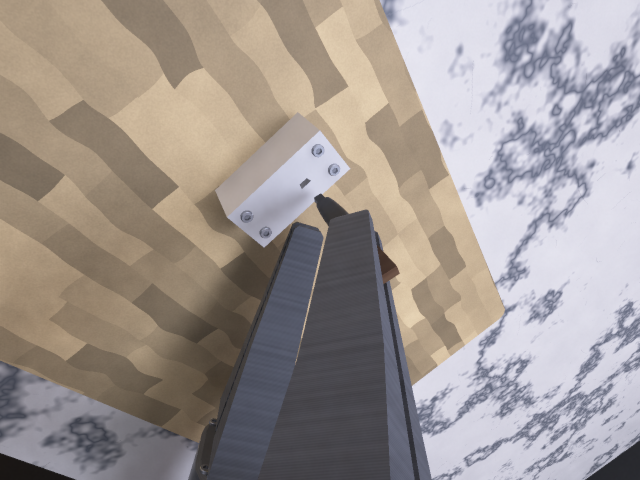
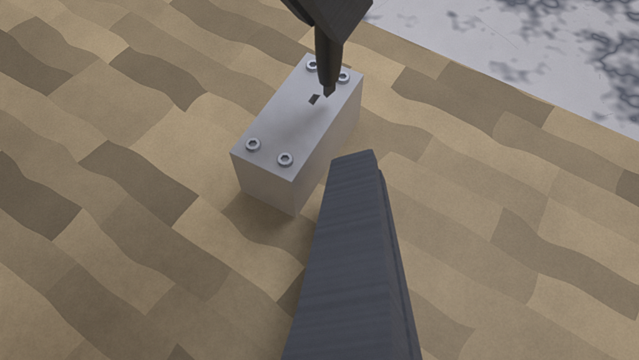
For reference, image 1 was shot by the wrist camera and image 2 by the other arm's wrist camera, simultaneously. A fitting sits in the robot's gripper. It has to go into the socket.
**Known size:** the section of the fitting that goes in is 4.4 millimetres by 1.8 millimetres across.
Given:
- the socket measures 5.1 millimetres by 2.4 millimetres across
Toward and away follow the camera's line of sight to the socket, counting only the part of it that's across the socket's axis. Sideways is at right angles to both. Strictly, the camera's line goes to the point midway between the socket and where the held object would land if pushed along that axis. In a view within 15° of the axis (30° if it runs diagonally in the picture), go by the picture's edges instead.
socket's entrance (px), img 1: [304, 183]
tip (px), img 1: [318, 196]
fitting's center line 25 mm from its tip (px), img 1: [344, 227]
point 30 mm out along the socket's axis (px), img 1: [335, 218]
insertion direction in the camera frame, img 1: [-0.38, -0.52, 0.77]
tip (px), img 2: [328, 93]
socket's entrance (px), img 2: [313, 98]
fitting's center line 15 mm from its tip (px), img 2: [329, 58]
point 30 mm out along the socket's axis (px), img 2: [311, 27]
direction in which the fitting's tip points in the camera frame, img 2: [0.01, 0.52, 0.86]
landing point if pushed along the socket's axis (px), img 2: [328, 104]
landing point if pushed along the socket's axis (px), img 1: [313, 191]
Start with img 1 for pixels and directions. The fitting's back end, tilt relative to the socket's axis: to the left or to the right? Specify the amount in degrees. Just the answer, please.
0.3° right
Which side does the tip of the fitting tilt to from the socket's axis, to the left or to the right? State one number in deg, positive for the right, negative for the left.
-0.3
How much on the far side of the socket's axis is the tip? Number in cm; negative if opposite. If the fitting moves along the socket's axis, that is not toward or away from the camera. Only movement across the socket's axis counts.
0.55
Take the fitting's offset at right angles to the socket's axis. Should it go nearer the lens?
Yes
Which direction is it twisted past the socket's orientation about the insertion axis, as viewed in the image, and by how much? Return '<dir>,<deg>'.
clockwise,13.1
